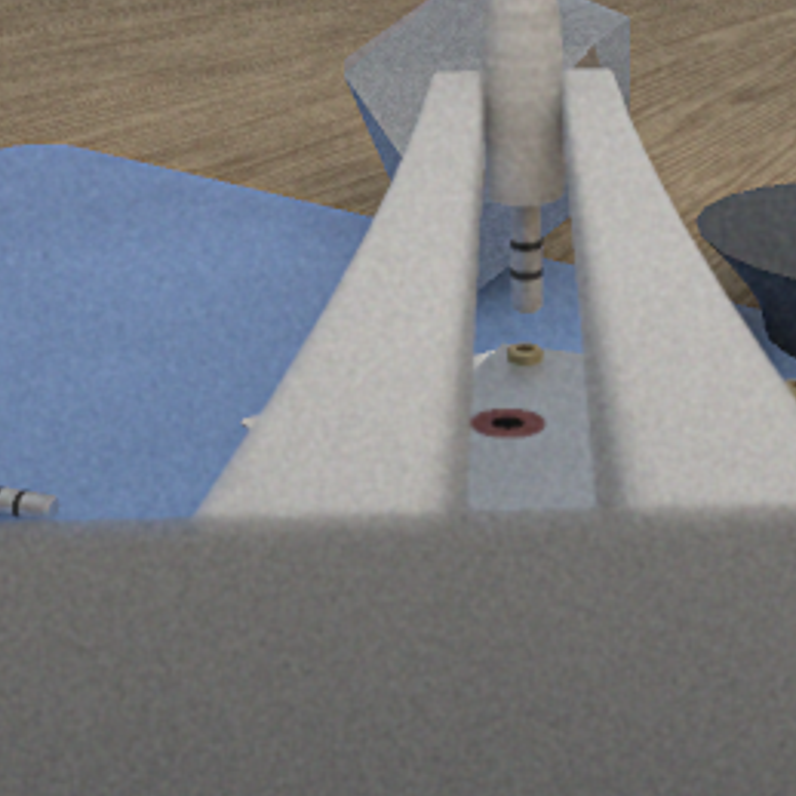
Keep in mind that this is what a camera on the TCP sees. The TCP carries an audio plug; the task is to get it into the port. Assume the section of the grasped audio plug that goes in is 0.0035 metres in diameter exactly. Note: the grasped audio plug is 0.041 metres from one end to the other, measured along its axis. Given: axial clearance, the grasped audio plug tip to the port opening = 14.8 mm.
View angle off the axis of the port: 68 deg
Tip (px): (527, 309)
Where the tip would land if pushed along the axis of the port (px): (525, 433)
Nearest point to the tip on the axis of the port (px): (509, 301)
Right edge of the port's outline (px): (524, 423)
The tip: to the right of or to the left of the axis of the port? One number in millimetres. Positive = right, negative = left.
2.0
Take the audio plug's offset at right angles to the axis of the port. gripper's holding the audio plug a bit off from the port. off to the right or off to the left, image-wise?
to the right
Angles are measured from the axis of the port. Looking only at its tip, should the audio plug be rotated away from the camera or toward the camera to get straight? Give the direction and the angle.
Toward the camera, 6°
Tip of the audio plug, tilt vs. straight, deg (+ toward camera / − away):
-6°
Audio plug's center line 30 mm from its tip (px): (522, 53)
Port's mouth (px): (507, 423)
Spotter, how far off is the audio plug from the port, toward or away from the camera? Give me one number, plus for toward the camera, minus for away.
+2.9 mm
